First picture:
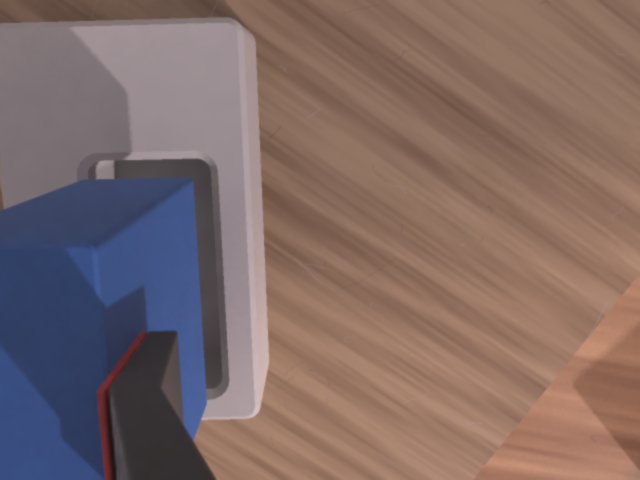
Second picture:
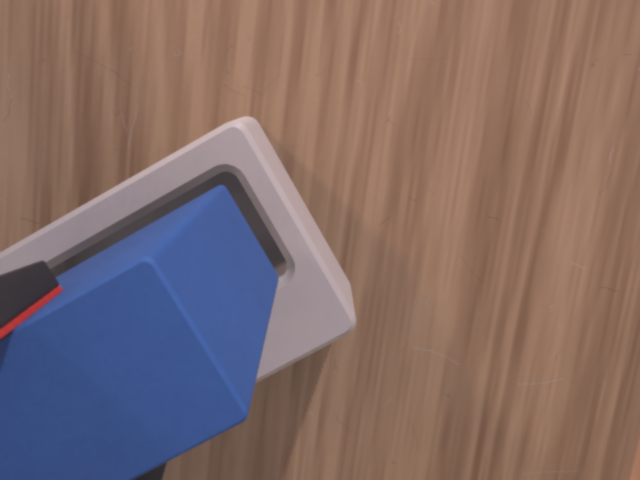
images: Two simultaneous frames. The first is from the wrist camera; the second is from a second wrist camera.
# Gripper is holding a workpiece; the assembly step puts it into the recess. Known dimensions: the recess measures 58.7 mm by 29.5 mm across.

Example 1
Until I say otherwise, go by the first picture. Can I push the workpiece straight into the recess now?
Yes. It's lined up and straight, so guide it straight in.
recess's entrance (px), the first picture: x=155, y=280
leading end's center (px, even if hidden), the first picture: x=144, y=297
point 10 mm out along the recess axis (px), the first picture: x=145, y=292
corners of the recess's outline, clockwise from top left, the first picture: x=83, y=161, x=208, y=158, x=222, y=392, x=105, y=394
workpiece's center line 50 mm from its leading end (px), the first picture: x=69, y=385
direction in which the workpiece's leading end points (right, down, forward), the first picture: [0.00, -0.20, 0.98]
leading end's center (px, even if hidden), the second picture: x=149, y=289
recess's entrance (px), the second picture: x=157, y=278
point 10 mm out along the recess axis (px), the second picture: x=147, y=289
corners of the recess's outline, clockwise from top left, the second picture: x=23, y=284, x=230, y=167, x=291, y=273, x=89, y=383
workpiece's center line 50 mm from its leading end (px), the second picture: x=75, y=374
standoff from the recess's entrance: 11 mm
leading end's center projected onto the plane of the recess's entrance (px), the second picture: x=160, y=276
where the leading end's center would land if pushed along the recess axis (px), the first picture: x=156, y=284
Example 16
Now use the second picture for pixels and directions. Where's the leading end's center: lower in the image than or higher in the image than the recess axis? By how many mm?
higher, 1 mm
